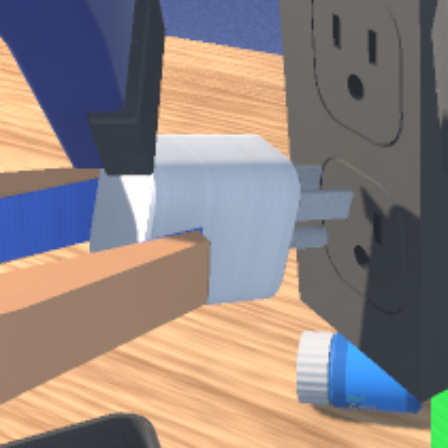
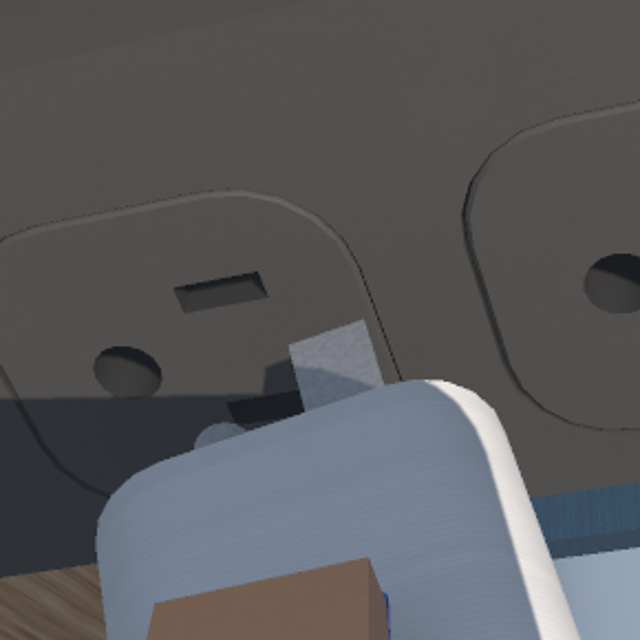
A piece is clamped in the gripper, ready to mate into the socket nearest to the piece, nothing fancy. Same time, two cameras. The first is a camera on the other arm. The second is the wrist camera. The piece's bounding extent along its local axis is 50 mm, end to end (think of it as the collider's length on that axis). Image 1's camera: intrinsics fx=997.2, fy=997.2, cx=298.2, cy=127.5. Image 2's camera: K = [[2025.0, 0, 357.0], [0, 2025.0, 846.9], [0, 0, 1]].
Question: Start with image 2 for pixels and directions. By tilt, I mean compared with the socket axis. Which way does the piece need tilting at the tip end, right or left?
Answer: Right

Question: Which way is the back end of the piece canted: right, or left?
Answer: It's canted right.

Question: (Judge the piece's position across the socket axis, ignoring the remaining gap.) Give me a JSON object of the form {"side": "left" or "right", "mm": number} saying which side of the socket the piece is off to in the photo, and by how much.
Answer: {"side": "right", "mm": 9}

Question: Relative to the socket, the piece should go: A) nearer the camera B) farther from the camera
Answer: B

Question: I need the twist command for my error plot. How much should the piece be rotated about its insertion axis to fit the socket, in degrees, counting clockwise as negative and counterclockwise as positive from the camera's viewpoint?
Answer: 2°

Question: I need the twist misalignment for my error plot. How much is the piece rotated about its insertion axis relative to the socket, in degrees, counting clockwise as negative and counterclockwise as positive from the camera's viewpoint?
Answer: -2°

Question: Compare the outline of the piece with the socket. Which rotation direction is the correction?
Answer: Counterclockwise

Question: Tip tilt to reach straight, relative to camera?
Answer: 11° toward the camera.

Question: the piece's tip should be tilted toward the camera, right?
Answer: yes

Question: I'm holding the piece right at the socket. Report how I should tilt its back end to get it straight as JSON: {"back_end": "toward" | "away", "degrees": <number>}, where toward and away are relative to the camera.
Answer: {"back_end": "away", "degrees": 11}
